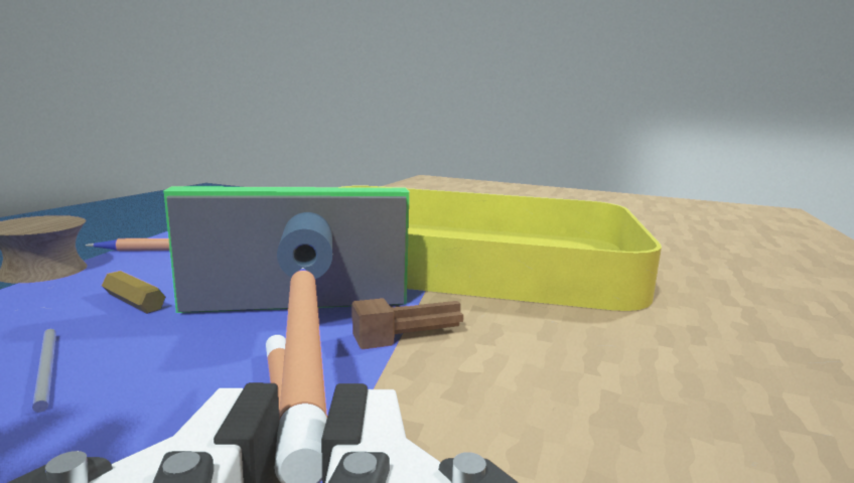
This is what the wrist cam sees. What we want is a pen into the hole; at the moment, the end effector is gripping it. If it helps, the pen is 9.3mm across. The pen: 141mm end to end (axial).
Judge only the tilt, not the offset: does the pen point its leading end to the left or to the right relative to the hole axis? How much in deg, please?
2° left
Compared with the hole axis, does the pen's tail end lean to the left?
No
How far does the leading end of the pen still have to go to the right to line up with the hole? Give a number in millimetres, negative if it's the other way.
0.0
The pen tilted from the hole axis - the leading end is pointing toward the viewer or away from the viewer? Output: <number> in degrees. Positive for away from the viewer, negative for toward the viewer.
5
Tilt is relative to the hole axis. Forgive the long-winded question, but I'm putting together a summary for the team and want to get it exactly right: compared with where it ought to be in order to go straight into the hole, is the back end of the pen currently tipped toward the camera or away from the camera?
Toward
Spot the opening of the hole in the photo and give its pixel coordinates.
[305, 255]
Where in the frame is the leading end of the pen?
[302, 268]
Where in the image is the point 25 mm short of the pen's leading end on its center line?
[302, 284]
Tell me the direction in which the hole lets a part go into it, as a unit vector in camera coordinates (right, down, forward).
[-0.18, -0.26, 0.95]
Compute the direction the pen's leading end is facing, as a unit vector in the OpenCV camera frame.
[-0.23, -0.19, 0.95]
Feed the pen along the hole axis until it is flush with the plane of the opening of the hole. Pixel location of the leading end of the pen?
[305, 255]
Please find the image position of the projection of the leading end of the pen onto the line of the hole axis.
[302, 268]
